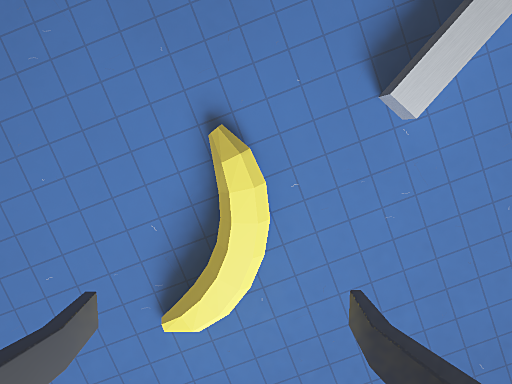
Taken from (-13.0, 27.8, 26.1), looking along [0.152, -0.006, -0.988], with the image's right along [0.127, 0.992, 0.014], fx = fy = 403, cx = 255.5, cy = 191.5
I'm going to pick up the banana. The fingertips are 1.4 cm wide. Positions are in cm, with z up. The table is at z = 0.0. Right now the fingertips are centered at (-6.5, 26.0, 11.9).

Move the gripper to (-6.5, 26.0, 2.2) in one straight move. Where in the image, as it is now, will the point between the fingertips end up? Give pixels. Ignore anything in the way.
(234, 239)

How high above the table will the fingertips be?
2.2 cm

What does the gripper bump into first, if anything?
Nothing

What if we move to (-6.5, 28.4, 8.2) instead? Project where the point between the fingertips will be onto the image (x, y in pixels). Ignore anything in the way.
(280, 267)

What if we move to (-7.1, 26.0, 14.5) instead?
(216, 329)
